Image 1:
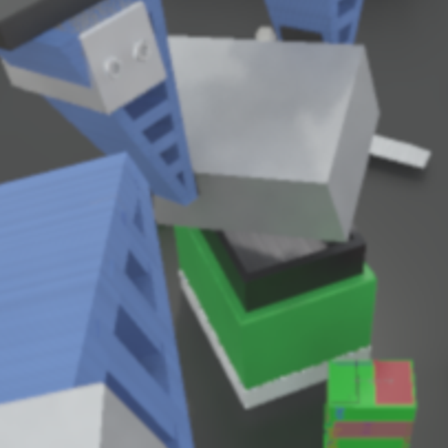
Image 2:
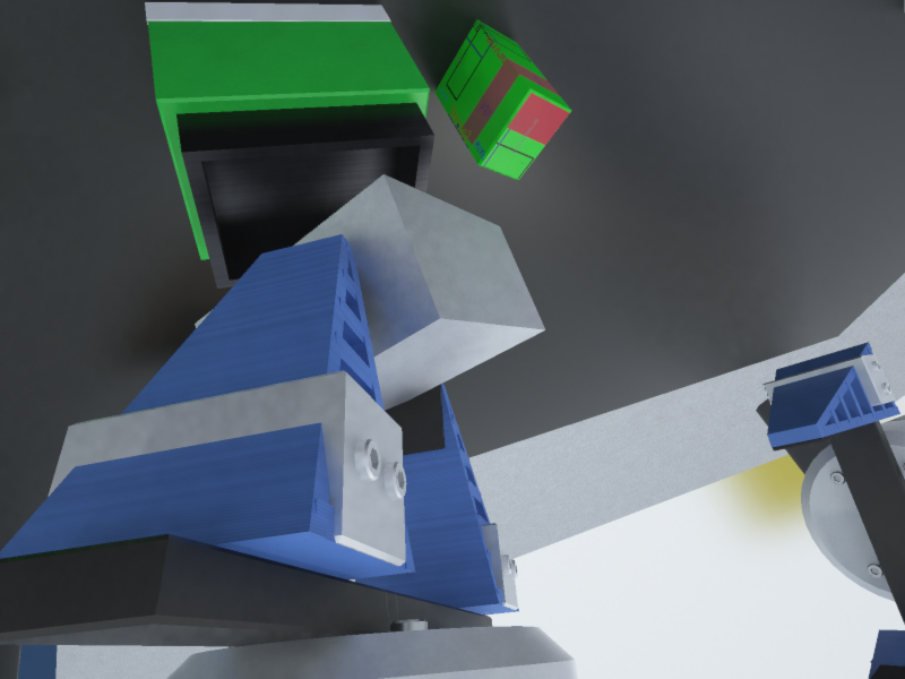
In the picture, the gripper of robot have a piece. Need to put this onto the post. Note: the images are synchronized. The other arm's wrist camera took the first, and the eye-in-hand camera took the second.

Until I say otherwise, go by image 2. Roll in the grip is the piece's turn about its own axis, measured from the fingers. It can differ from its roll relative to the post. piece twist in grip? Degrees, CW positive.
-24°
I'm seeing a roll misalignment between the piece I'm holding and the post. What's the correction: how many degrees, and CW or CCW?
50° CW
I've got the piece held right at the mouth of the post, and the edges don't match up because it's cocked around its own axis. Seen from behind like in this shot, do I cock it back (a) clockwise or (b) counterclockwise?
a
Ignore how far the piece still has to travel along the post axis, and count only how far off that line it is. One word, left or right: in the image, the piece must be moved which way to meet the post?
left
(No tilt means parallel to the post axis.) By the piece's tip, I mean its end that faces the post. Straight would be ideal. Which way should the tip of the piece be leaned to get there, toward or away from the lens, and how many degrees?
Away from the lens, 18°
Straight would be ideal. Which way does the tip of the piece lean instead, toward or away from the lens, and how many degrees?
Toward the lens, 18°
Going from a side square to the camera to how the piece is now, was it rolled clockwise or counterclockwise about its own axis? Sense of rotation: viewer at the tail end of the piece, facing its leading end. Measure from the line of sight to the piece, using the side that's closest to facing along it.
counterclockwise
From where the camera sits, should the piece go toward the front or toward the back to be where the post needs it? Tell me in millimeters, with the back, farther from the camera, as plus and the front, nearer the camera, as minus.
-2.4 mm
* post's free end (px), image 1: [270, 204]
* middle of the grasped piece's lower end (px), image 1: [269, 169]
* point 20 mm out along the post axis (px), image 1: [269, 151]
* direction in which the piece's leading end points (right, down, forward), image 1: [0.17, 0.39, 0.90]
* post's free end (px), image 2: [320, 216]
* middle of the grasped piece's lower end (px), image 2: [353, 271]
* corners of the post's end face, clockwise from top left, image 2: [181, 152], [434, 135], [416, 259], [217, 288]
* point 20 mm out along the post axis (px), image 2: [340, 278]
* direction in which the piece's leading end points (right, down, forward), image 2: [-0.35, -0.90, 0.25]
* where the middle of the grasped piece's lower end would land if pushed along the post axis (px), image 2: [335, 219]
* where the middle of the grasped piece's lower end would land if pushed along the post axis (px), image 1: [270, 214]
